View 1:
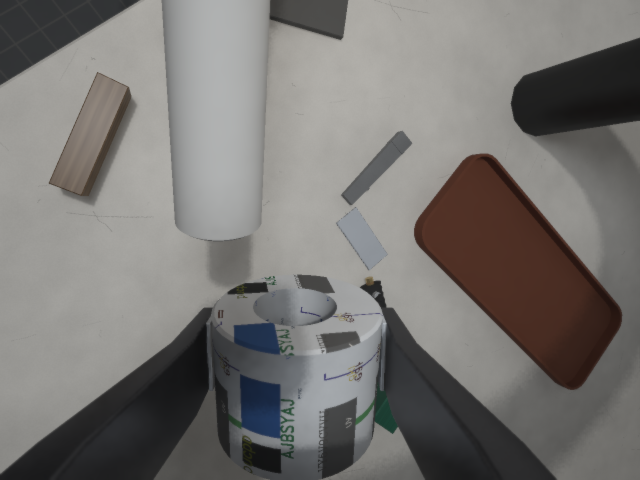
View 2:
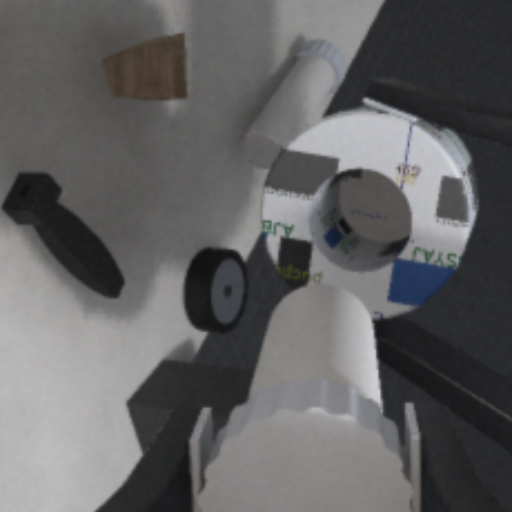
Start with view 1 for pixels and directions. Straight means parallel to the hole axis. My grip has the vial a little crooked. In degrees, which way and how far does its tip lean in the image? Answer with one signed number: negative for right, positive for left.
3°

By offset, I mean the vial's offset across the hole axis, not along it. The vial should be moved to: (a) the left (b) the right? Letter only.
b

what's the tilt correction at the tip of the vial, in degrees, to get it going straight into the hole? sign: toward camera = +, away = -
+10°

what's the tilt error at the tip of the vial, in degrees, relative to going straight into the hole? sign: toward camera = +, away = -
-10°

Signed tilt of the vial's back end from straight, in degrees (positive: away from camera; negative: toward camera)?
-10°
